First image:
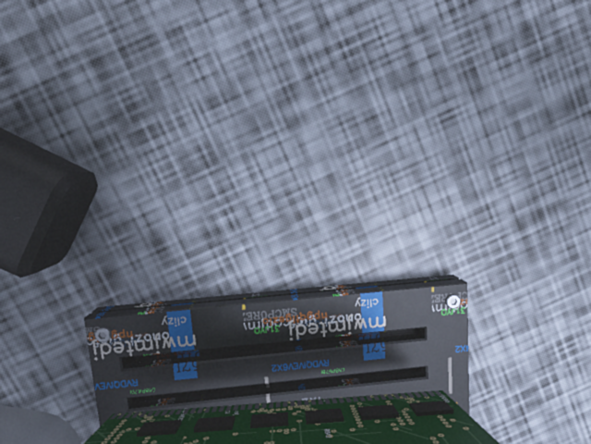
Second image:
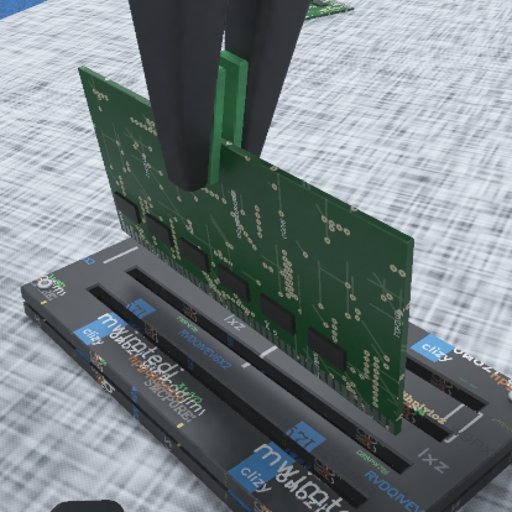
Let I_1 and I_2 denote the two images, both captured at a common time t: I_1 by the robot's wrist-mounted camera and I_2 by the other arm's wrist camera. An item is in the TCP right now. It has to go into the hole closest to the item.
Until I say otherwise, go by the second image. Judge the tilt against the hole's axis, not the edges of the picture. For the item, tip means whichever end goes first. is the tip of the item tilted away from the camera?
yes
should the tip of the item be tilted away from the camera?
no
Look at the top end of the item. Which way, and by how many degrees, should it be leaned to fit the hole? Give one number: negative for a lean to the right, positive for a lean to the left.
-6°
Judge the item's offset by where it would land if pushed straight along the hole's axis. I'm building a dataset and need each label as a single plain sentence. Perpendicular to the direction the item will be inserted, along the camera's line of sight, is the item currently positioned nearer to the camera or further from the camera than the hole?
It is positioned nearer to the camera.
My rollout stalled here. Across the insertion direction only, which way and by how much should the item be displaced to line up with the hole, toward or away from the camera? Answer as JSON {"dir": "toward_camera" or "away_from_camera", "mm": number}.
{"dir": "away_from_camera", "mm": 2.2}
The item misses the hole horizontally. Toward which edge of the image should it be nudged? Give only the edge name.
right
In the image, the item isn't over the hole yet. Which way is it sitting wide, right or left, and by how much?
Left, 1.9 mm
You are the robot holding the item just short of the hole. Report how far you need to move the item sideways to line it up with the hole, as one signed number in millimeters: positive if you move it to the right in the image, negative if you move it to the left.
+1.9 mm
